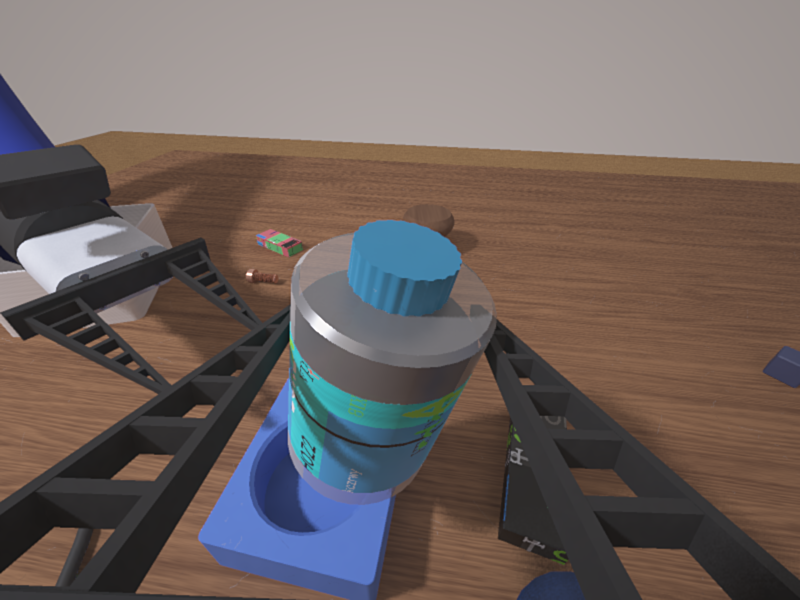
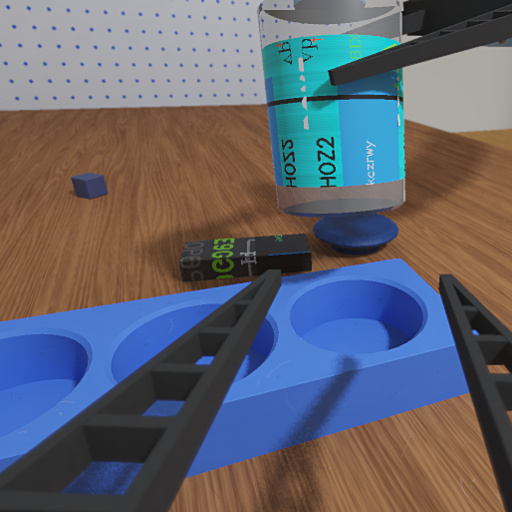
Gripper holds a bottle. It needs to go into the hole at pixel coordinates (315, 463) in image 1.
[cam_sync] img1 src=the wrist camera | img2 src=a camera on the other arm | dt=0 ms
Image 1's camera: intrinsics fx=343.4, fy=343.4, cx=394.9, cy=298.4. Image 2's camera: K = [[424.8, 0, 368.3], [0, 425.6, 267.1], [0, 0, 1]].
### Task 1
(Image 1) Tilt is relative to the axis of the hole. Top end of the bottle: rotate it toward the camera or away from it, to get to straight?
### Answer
Away

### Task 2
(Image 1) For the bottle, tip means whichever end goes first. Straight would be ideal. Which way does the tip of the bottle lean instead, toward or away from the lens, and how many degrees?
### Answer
Away from the lens, 5°

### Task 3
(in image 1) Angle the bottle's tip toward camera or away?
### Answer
toward

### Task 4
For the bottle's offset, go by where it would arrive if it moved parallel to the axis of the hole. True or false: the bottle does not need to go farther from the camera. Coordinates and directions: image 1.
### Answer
False

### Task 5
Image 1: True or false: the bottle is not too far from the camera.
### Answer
True

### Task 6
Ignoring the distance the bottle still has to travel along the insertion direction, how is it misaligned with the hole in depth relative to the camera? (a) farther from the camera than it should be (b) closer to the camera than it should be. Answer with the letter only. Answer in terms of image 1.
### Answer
b

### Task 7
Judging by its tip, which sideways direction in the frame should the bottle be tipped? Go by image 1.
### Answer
Right

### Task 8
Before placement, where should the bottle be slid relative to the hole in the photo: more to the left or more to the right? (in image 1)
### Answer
It should be slid more to the left.

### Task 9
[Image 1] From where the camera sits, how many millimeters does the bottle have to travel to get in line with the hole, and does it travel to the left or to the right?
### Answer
23.1 mm, to the left

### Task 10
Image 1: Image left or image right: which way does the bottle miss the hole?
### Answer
Image right
